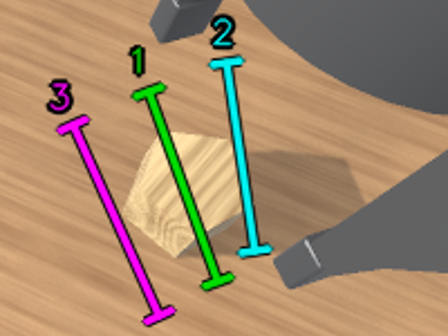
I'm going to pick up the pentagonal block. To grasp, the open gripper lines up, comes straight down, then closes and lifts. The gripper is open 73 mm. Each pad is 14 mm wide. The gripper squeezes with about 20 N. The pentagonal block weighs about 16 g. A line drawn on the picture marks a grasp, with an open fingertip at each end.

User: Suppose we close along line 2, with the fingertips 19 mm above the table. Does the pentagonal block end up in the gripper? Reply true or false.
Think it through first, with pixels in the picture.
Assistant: Open fingertips: [254, 251] and [226, 62]
Way in: clear.
The fingers overlap it by 9 mm from their tips.
They only catch its edge, so the first finger pushes it aside.
Answer: false
